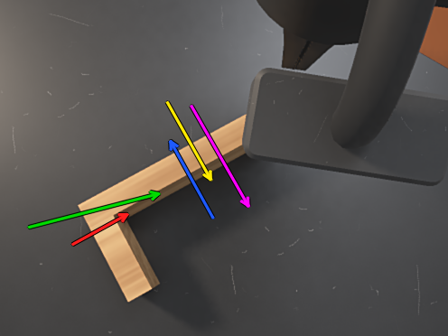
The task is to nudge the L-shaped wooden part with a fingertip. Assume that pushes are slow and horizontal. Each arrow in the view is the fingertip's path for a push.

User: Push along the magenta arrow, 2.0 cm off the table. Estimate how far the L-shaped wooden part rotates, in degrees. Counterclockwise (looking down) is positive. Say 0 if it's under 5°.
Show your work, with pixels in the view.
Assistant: The push goes from (191, 106) to (248, 205).
In the view, it goes mostly down.
The center of mass is at (174, 188).
The push's line passes right of the center of mass.
Pushing down, right of the center of mass, turns it clockwise.
Answer: -38
